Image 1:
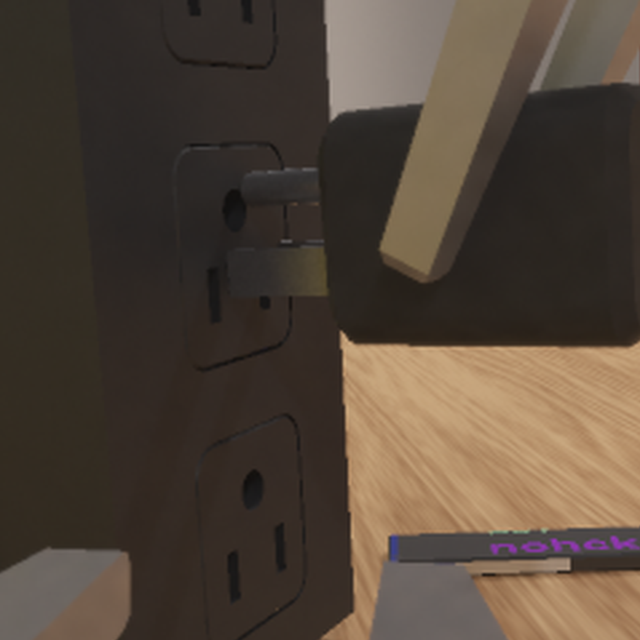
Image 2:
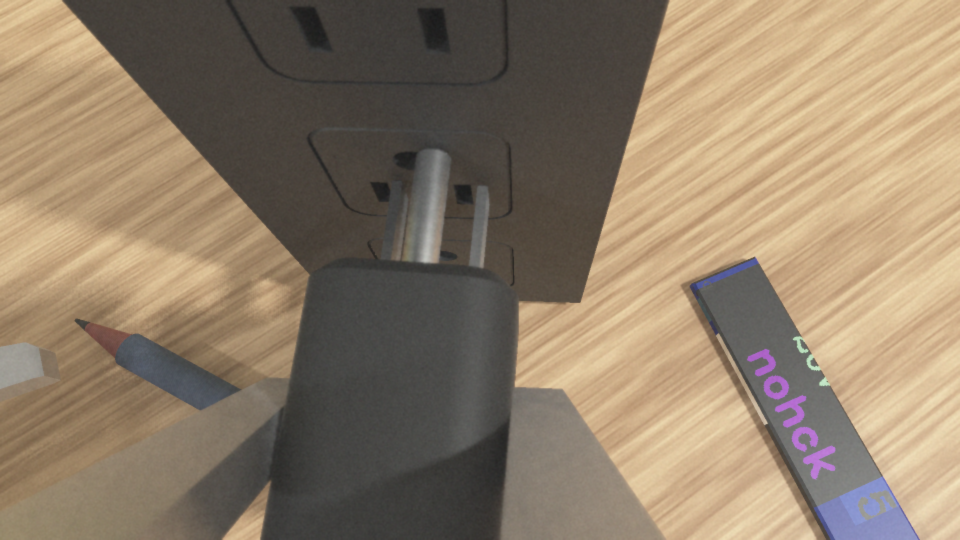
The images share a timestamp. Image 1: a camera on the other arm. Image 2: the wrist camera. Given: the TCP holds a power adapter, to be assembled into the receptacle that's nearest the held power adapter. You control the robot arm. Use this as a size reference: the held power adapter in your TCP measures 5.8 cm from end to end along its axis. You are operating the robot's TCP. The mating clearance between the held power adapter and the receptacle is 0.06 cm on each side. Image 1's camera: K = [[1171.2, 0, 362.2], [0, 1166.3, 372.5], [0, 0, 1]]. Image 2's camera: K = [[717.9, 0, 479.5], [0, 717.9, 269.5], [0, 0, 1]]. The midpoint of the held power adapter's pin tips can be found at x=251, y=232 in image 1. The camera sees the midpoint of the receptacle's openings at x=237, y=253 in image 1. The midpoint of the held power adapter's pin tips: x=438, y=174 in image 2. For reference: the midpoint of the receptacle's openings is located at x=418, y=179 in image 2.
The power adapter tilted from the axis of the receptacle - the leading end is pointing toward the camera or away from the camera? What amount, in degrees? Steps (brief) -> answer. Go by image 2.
Leading end at x=438, y=174
30 mm back along its center line: x=413, y=379
If it were straight, that would be at x=422, y=381
The difference has a component of 1.0 px toward the camera
At about 1.22 px/mm, that's 1.0 / 1.22 = 0.8 mm
Its back end leans asin(0.8 / 30) = 2° that way, so its leading end points away from the camera
Answer: away, 2°

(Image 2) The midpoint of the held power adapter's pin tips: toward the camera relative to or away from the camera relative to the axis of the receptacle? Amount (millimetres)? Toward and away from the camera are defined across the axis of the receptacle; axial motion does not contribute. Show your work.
Image 2: leading end at x=438, y=174, receptacle at x=418, y=179
Image 1: leading end at x=251, y=232, receptacle at x=237, y=253
Let g be the gap along the axis, d the offset away from image 2's camera, and s the offset to the right in image 2
s ≈ 2.8 mm
In image 2 it looks -0.9 mm out along the axis: 0.91 g + 0.42 d - 0.01 s = -0.9
In image 1 it looks -2.9 mm across the axis (down is positive): 1.0 d + 0.06 s = -2.9
Solving: g = 0.5 mm, d = -3.1 mm
Answer: toward, 3.1 mm
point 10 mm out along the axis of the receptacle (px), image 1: x=299, y=252
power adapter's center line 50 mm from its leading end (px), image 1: x=596, y=215
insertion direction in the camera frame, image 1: [-0.89, -0.05, 0.45]
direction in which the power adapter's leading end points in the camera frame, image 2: [0.09, -0.94, 0.34]
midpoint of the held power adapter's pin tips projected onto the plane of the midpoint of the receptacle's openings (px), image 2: x=438, y=172
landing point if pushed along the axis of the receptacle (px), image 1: x=249, y=232
